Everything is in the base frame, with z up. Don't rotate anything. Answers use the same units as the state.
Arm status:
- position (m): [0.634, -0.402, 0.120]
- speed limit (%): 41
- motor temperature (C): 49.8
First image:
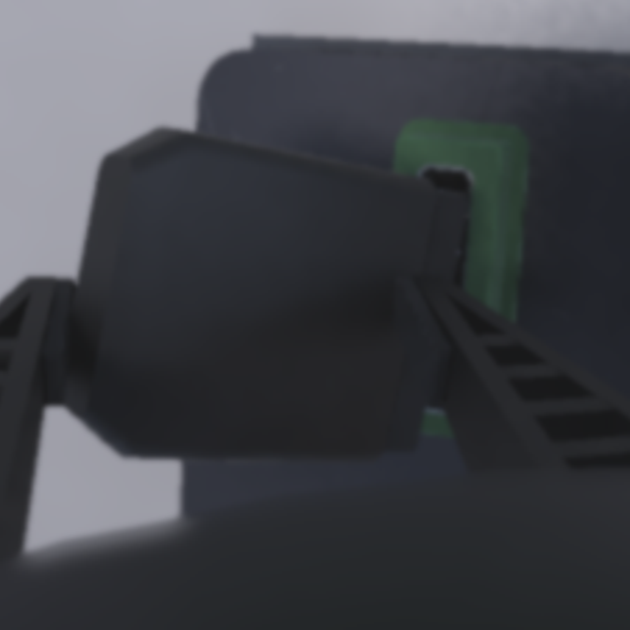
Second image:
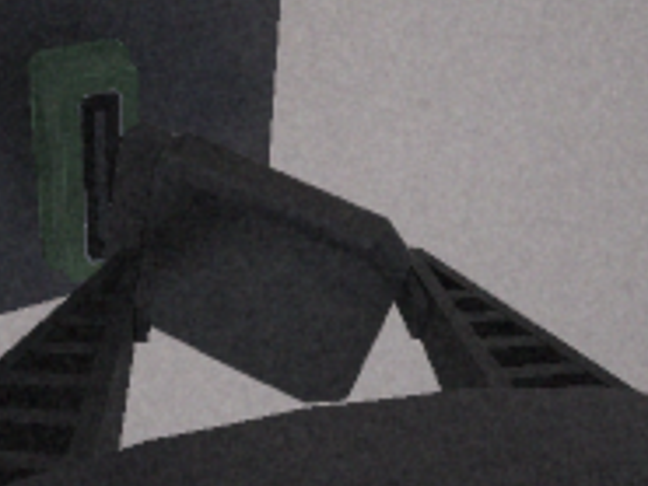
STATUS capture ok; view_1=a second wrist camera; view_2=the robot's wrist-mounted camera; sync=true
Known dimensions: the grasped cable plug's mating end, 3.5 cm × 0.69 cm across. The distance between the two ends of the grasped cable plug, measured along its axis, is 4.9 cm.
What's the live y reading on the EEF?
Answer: -0.402
